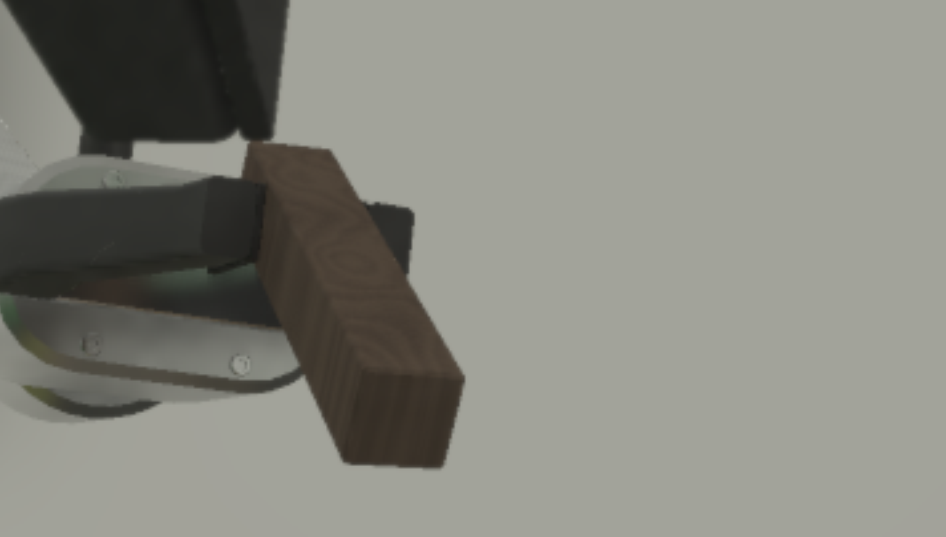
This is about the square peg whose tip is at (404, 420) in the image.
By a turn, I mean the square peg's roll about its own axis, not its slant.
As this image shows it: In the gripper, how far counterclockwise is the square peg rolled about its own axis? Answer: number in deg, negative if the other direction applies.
4
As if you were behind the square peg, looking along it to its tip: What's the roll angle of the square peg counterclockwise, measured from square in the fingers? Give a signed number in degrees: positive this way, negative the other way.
-4
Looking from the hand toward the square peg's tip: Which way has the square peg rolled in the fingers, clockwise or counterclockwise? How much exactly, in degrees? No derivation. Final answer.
clockwise, 4 deg
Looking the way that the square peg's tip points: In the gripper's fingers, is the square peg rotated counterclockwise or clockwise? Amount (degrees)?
clockwise, 4 deg
